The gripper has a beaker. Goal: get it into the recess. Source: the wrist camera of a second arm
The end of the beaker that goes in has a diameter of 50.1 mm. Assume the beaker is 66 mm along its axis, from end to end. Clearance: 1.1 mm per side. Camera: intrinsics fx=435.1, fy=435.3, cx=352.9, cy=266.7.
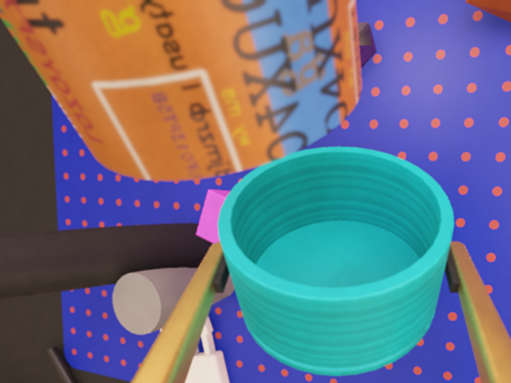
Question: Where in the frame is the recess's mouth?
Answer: [336, 208]
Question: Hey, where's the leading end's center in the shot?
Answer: [228, 101]
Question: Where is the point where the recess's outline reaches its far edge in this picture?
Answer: [323, 152]
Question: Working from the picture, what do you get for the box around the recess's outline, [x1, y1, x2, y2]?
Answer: [230, 152, 441, 286]
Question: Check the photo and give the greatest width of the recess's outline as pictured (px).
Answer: 210 px
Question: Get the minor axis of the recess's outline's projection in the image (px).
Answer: 135 px
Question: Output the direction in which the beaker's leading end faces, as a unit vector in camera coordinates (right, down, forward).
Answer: [0.12, 0.69, 0.72]
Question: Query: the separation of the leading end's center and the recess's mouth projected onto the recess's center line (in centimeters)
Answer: 3.15 cm
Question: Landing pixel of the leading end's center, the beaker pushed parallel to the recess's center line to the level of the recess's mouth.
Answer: [256, 228]
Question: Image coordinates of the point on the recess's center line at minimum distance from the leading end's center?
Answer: [331, 83]
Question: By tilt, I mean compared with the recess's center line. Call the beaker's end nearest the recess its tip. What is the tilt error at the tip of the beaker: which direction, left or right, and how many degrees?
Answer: Right, 6.6°
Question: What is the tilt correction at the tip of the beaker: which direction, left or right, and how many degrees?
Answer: Left, 6.6°
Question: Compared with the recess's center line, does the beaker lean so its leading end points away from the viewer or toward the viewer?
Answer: Toward
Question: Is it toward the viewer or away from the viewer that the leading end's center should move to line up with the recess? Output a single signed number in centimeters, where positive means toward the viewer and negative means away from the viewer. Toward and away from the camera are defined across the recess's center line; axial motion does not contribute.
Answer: -0.42
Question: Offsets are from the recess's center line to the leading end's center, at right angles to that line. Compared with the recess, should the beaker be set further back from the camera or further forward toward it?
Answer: Further back
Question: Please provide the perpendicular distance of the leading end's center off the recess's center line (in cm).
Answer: 2.04 cm
